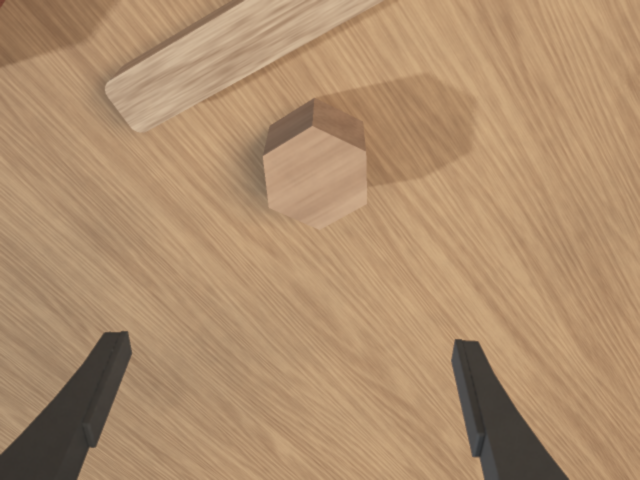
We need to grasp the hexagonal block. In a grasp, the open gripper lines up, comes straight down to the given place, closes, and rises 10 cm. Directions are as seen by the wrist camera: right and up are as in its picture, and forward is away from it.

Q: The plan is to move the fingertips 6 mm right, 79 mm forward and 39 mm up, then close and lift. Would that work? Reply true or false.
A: false

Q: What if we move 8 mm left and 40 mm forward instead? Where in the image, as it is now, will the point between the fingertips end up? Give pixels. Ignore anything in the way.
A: [273, 324]

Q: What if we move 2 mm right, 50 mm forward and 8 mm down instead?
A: [303, 343]

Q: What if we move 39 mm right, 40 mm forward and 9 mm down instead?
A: [414, 352]

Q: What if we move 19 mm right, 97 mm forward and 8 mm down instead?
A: [348, 326]

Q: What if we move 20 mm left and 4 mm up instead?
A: [216, 329]
